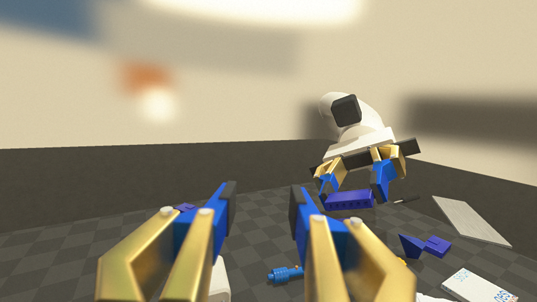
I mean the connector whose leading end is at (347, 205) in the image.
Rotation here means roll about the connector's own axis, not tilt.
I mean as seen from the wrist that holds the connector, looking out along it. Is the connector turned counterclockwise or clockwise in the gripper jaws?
counterclockwise
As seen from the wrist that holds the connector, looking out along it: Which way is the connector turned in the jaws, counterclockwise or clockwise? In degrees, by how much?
4° counterclockwise
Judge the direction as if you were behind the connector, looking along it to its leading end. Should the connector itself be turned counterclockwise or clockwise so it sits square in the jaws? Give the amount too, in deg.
4° clockwise
